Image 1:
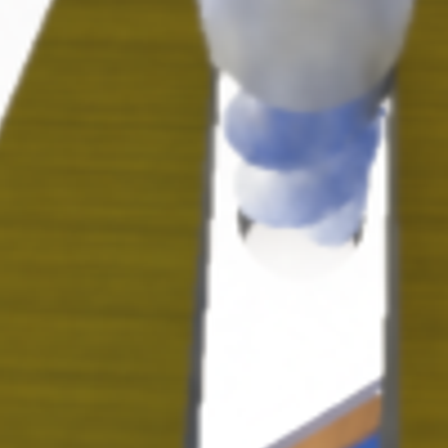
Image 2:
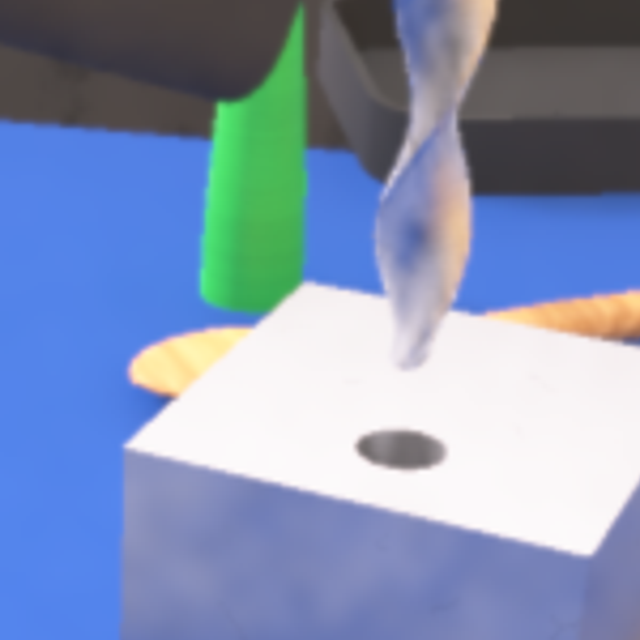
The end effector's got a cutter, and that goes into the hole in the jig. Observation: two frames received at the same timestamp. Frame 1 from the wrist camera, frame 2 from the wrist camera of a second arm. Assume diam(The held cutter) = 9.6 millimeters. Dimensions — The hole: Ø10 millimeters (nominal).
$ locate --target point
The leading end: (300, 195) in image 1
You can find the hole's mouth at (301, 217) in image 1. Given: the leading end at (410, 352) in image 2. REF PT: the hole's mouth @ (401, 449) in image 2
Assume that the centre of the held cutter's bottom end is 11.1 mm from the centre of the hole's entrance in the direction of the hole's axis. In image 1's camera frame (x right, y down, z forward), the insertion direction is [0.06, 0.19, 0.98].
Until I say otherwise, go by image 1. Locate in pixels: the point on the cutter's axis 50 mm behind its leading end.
(304, 53)
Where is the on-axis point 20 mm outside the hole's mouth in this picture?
(303, 177)
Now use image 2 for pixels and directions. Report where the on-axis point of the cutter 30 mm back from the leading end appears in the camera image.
(438, 65)
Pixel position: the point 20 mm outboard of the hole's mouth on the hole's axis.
(418, 272)
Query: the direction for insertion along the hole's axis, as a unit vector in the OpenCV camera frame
[0.00, 0.85, 0.52]
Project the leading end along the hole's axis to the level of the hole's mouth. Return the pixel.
(401, 448)
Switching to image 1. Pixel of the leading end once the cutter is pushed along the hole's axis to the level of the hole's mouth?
(299, 216)
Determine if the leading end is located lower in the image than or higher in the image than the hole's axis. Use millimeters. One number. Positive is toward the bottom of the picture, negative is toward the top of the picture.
-0.1
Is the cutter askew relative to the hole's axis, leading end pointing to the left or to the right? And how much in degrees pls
0 deg
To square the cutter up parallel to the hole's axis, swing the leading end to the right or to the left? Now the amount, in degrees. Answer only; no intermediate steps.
0 deg
